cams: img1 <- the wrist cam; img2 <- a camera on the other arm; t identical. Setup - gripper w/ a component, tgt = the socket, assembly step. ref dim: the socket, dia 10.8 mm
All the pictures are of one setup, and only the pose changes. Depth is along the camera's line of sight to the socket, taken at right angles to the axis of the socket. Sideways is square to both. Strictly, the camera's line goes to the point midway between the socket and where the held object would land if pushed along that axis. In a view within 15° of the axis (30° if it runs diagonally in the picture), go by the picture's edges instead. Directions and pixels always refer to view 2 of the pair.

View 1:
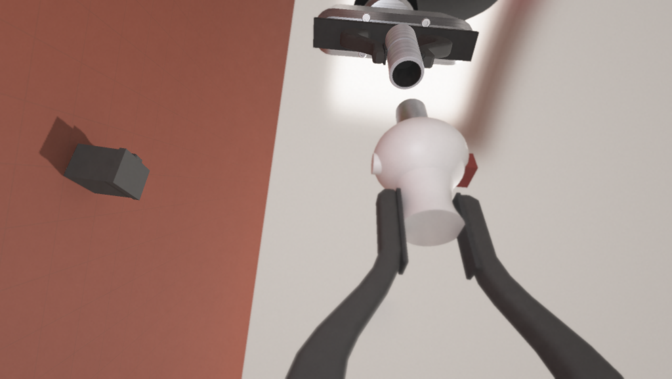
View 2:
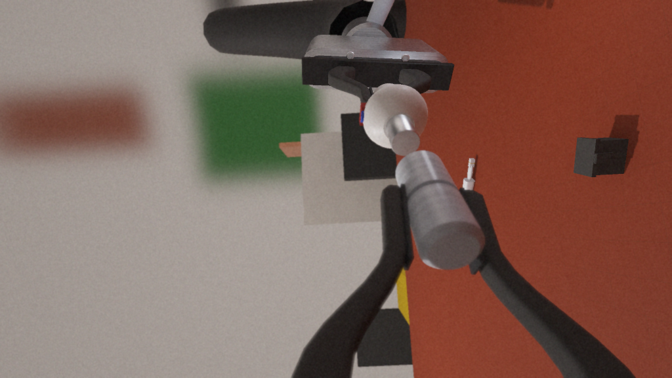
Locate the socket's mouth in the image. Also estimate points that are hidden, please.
[418, 171]

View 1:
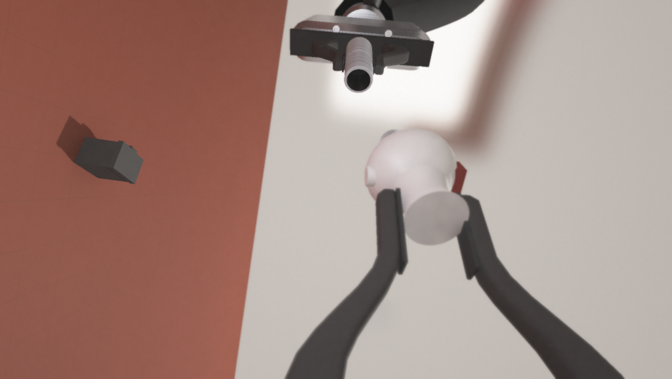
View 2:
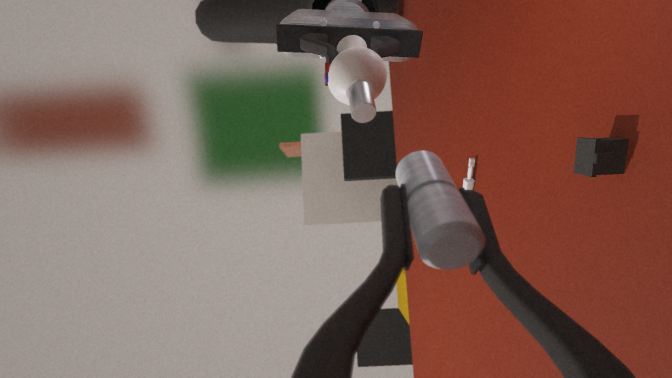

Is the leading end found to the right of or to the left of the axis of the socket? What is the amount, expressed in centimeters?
left, 1.20 cm

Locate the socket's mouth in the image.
[418, 171]

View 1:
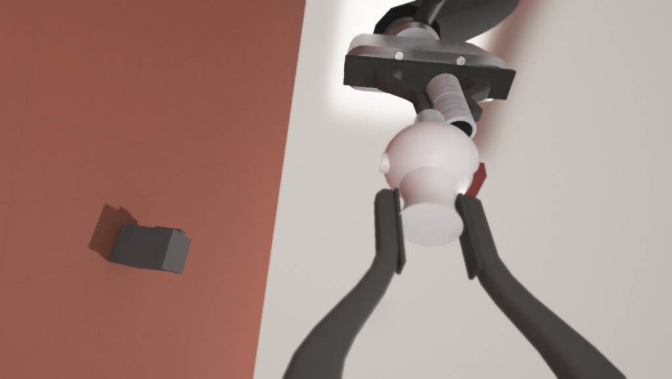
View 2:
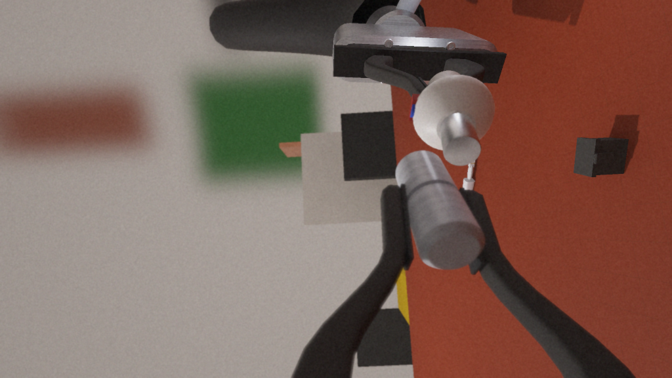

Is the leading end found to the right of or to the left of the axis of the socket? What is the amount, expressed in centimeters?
right, 1.33 cm

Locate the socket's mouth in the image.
[418, 171]

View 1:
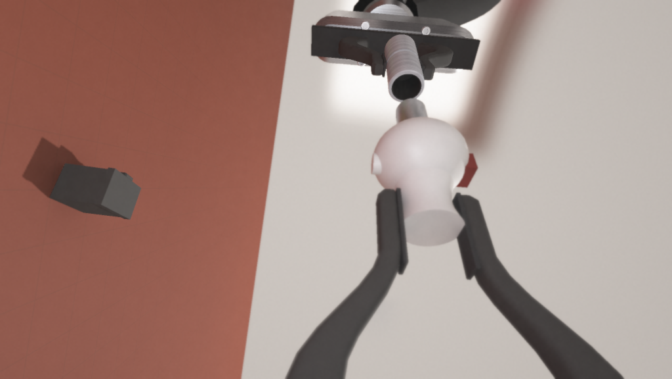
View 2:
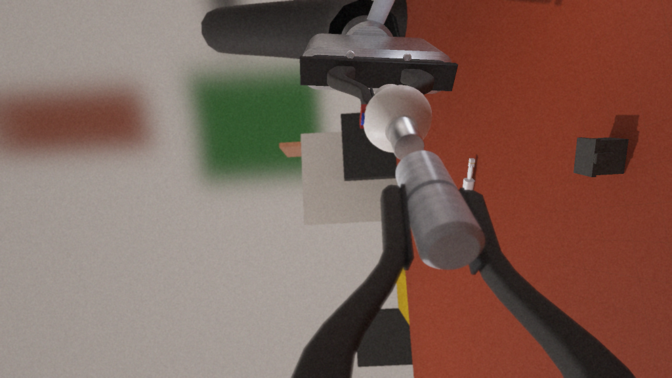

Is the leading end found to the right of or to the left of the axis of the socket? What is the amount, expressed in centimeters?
0.00 cm

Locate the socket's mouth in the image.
[418, 171]

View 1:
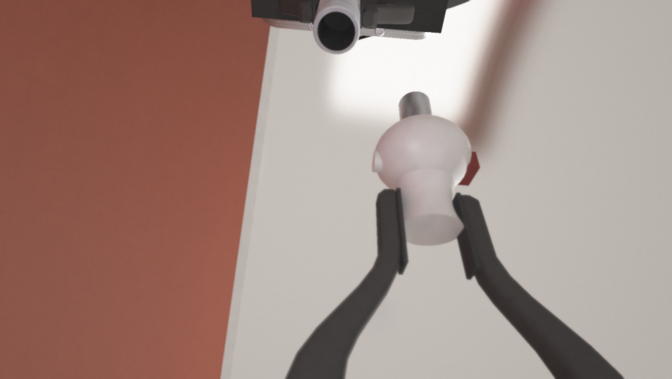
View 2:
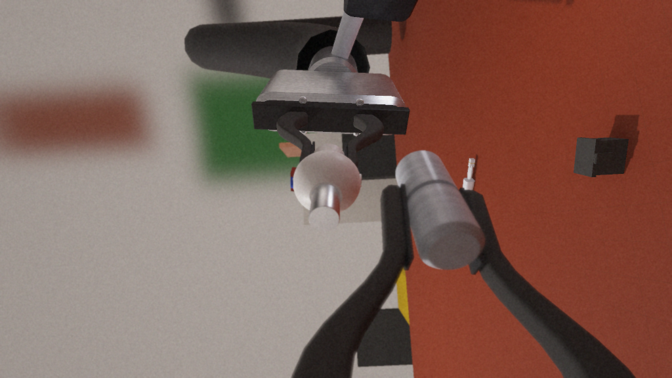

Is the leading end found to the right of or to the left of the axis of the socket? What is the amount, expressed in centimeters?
left, 3.16 cm

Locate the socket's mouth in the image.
[418, 171]

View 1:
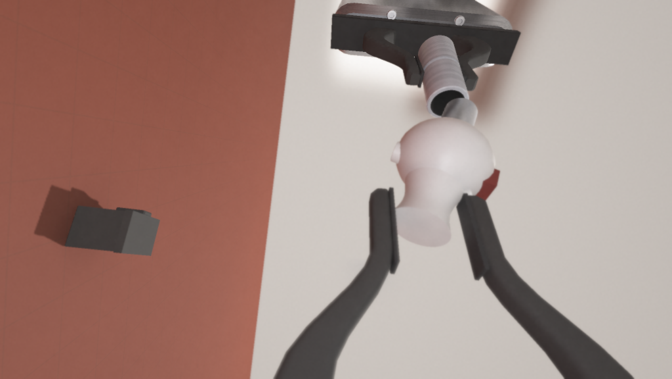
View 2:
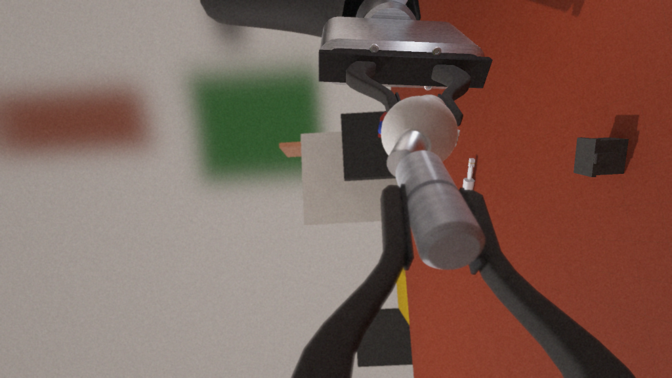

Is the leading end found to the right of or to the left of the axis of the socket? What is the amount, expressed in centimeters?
left, 0.36 cm

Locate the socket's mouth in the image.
[418, 171]
